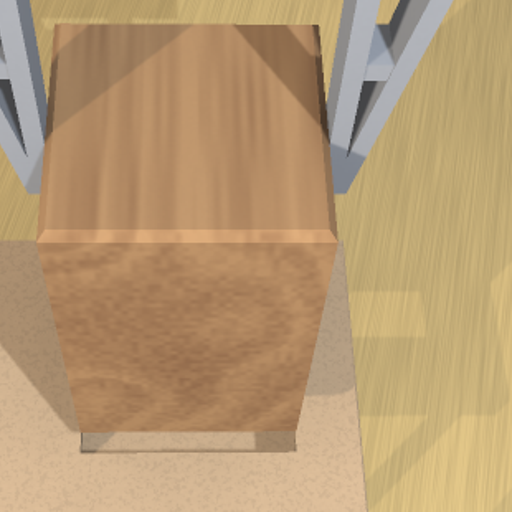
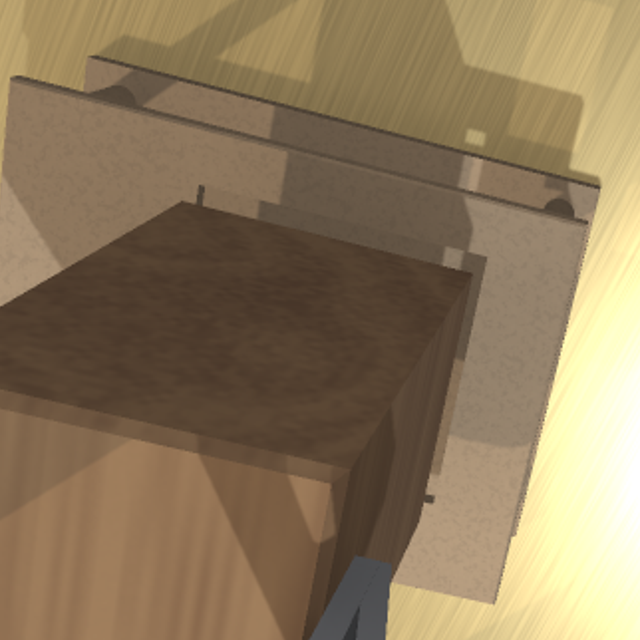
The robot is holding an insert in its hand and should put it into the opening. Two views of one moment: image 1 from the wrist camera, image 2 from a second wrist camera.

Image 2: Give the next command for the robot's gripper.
It's lined up and straight, so push it straight in.

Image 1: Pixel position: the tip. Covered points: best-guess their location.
[188, 341]

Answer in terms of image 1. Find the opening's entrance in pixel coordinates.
[188, 357]

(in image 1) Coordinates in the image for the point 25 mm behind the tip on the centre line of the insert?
[188, 269]

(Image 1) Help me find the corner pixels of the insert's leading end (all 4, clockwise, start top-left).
[96, 261], [279, 261], [289, 428], [87, 429]

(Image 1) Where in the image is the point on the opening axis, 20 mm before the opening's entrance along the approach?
[188, 305]

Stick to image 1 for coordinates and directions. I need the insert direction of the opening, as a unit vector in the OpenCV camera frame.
[-0.02, 0.47, 0.88]

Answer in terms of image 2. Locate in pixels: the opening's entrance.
[321, 351]

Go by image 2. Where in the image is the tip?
[309, 365]

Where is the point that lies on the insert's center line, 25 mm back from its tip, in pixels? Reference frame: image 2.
[244, 440]

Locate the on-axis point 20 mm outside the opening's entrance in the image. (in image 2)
[275, 406]

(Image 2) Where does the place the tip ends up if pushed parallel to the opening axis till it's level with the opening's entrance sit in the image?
[322, 349]

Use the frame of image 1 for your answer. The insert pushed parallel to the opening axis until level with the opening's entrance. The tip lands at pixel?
[188, 356]
